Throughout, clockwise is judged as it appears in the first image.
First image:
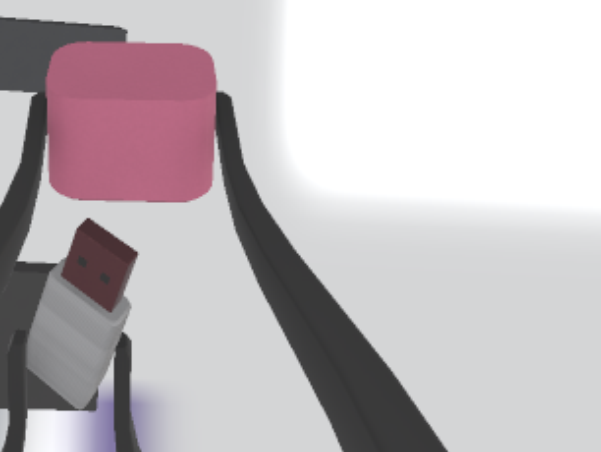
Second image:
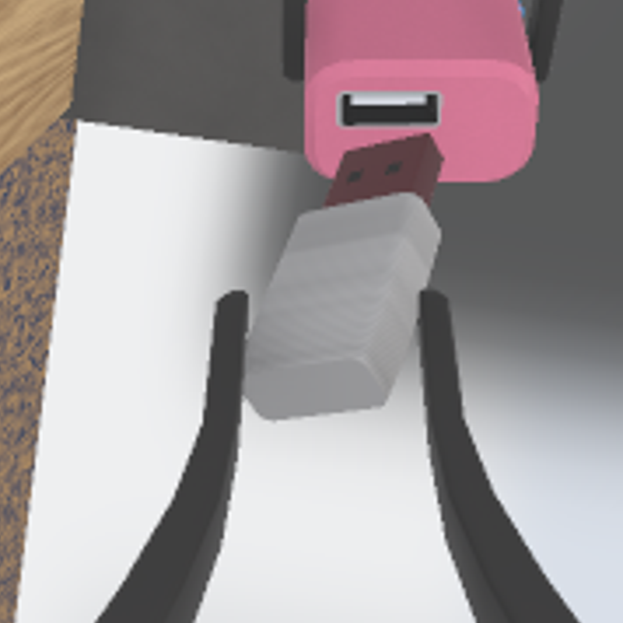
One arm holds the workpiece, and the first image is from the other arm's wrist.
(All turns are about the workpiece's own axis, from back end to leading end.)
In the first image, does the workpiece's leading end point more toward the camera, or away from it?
toward

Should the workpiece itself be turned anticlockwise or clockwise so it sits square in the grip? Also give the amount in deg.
anticlockwise, 28°
